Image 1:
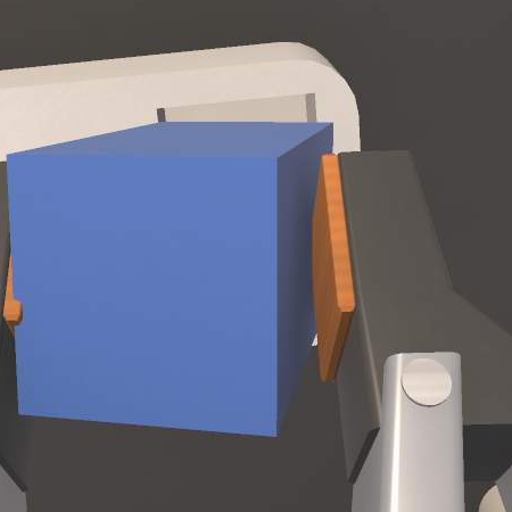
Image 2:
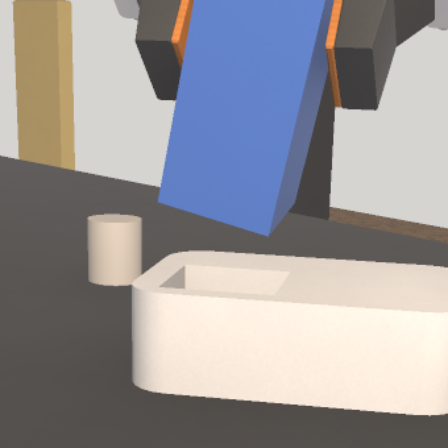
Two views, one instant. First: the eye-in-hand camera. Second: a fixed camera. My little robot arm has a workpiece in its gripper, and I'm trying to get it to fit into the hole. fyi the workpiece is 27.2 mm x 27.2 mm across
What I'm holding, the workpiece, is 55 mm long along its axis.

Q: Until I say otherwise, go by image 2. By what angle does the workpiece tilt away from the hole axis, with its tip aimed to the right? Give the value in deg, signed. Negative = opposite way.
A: -10
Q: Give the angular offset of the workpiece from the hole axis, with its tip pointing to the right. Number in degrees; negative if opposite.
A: -10
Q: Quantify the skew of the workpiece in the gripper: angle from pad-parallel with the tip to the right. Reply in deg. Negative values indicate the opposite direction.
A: -13
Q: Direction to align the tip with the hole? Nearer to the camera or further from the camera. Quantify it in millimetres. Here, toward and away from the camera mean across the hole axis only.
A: further, 0.3 mm
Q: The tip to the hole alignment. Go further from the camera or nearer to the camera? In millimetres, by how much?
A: further, 0.3 mm
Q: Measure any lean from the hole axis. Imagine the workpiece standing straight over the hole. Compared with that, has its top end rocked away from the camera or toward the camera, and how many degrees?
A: Toward the camera, 12 degrees.
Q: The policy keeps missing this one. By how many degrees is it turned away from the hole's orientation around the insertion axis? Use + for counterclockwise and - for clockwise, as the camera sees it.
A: -4°
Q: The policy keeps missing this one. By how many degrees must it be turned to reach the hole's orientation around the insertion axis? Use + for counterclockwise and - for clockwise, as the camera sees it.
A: 4°
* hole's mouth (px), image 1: (242, 176)
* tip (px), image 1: (246, 207)
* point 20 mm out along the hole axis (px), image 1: (247, 211)
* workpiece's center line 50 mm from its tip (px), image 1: (153, 282)
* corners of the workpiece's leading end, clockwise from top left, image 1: (162, 121), (333, 122), (331, 295), (165, 286)
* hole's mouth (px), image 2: (227, 279)
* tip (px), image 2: (229, 202)
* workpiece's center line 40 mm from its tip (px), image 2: (265, 34)
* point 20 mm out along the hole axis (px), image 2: (229, 197)
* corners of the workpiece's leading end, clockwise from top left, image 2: (157, 202), (193, 171), (294, 202), (268, 236)
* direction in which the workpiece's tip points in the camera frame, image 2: [-0.22, 0.84, 0.50]
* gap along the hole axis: 18.9 mm
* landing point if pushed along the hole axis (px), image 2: (227, 279)
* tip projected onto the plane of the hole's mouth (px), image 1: (242, 175)
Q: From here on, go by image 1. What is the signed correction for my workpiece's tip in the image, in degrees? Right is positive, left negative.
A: -12°
